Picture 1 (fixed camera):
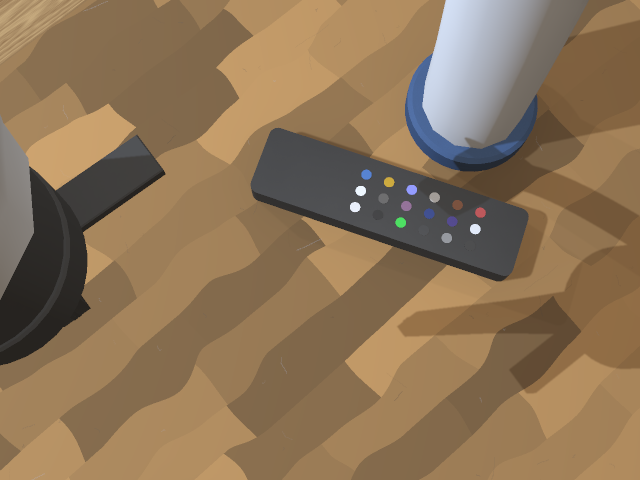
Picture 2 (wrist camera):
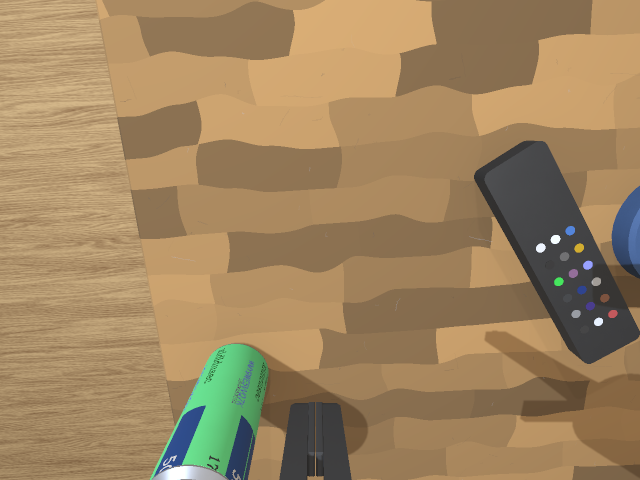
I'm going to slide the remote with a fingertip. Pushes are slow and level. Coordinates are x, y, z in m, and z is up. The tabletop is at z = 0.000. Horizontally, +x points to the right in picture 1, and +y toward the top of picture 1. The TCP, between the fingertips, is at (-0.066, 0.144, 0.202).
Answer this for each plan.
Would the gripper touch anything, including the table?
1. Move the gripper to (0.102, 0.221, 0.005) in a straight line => Yes.
